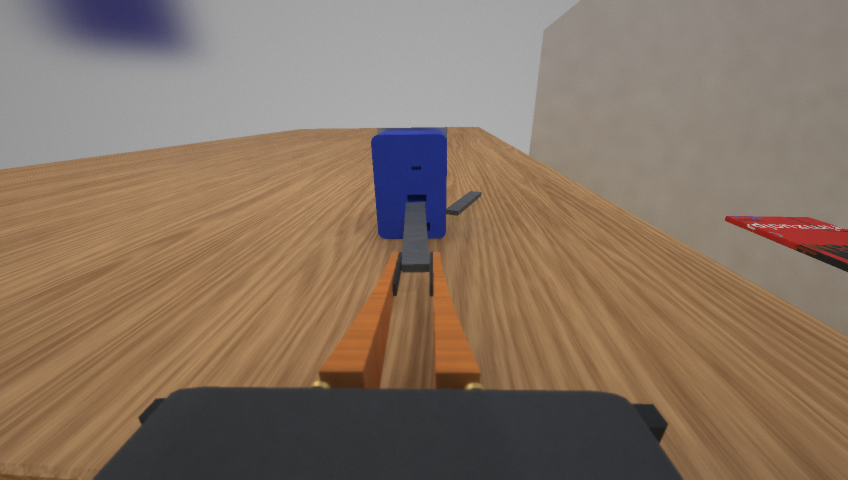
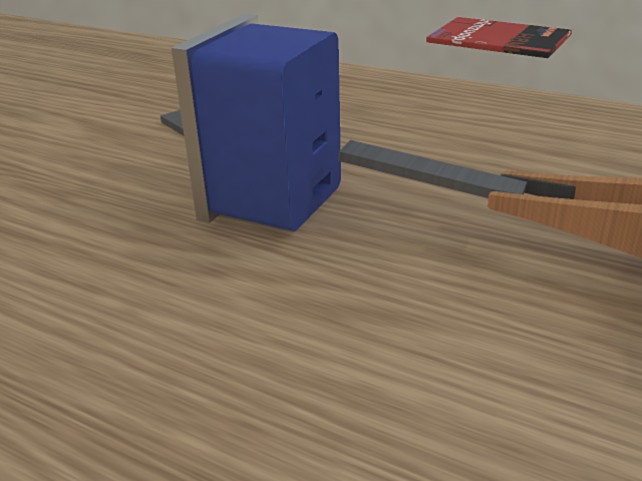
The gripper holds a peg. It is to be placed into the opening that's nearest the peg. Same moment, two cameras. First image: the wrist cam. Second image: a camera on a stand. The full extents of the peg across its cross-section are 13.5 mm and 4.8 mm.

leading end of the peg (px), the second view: (344, 150)
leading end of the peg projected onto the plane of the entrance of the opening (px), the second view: (319, 145)
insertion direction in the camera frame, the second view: [-0.90, -0.21, 0.39]
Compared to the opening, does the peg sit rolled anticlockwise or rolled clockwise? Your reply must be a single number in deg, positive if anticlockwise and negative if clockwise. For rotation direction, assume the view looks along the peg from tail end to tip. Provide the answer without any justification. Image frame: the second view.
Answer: 0
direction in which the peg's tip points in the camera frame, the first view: [-0.03, -0.48, 0.88]
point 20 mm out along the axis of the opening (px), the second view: (360, 149)
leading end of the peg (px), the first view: (415, 205)
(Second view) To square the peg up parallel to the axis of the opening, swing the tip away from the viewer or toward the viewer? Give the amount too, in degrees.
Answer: away, 5°
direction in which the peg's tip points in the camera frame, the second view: [-0.91, -0.26, 0.31]
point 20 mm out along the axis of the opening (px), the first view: (415, 206)
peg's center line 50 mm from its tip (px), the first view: (415, 238)
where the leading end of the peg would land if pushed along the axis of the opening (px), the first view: (416, 200)
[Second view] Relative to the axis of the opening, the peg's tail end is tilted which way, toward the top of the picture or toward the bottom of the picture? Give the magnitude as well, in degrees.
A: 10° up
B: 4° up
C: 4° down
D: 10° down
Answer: C
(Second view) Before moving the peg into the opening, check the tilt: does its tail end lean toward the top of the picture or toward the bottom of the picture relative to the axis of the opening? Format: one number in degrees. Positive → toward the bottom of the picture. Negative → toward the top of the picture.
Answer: 4
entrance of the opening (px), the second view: (320, 142)
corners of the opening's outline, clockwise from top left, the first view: (407, 195), (425, 195), (426, 201), (407, 202)
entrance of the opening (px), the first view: (416, 198)
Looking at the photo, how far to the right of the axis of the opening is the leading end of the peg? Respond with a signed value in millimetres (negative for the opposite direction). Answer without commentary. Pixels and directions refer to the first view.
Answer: 0
